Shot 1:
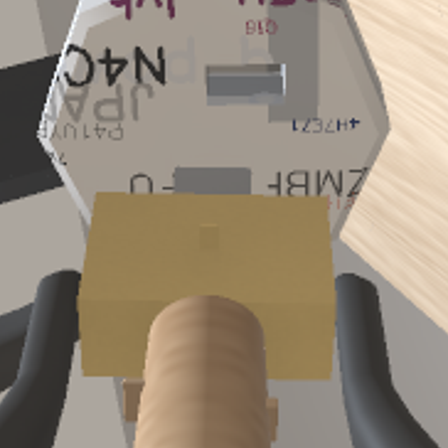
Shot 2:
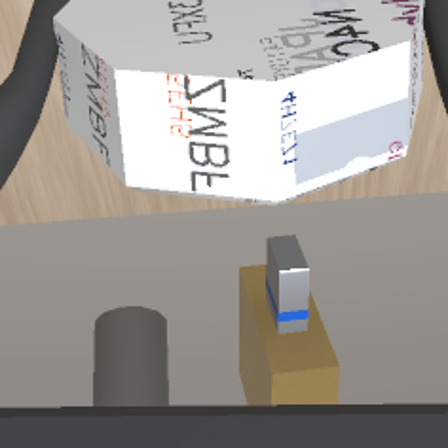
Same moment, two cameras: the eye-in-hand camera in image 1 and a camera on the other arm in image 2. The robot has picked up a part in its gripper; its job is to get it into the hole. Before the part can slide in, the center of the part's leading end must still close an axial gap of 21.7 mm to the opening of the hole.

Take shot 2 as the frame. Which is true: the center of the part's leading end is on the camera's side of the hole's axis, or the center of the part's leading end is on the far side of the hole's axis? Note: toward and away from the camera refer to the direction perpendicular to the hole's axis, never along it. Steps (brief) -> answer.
Shot 2: tip at (287, 252), hole at (297, 97)
Shot 1: tip at (213, 182), hole at (245, 84)
Let g be the gap along the axis, d the offset away from shot 2's camera, and s the offset to the right in shot 2
s ≈ -1.7 mm
In shot 2 it looks 21.2 mm out along the axis: 0.89 g - 0.46 d = 21.2
In shot 1 it looks -3.7 mm across the axis (right is positive): 0.98 d - 0.18 s = -3.7
Solving: g = 21.7 mm, d = -4.1 mm
=> Camera's side
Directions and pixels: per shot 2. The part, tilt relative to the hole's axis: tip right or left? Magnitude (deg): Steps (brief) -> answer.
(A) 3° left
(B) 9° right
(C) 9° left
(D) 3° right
Tip at (287, 252)
20 mm back along its center line: (284, 367)
If it were straight, that would be at (290, 366)
The difference has a component of 6.2 px left
At about 6.94 px/mm, that's 6.2 / 6.94 = 0.9 mm
Its tail end leans asin(0.9 / 20) = 3° that way, so its tip points right
=> D
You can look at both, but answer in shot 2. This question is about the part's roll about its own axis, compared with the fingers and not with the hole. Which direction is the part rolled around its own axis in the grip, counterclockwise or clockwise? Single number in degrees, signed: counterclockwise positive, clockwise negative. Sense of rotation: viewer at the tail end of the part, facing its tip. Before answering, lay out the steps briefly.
Across its tip, its midline runs from (273, 253) to (301, 250)
Square in the fingers, that would run from (273, 253) to (301, 250)
So it's rolled about 0°
=> 0
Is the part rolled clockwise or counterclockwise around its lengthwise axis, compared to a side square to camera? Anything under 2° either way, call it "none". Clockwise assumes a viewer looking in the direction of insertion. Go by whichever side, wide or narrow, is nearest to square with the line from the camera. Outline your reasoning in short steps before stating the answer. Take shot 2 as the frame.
Across its tip, its midline runs from (273, 253) to (301, 250)
Square to the camera, that would run from (273, 251) to (302, 252)
So it's rolled about 13° clockwise
=> Clockwise
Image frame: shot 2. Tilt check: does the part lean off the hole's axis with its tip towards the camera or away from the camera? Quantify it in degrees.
1° away
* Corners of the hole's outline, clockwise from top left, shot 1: (205, 65), (284, 63), (284, 104), (206, 105)
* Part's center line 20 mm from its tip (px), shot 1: (209, 282)
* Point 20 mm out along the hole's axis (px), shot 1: (246, 156)
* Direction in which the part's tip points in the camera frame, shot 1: [0.00, -0.60, 0.80]
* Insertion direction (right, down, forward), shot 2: [-0.04, -0.90, -0.44]
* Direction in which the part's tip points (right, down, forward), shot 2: [0.01, -0.91, -0.42]
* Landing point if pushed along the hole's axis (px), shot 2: (284, 112)
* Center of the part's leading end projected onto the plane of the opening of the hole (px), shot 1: (215, 103)
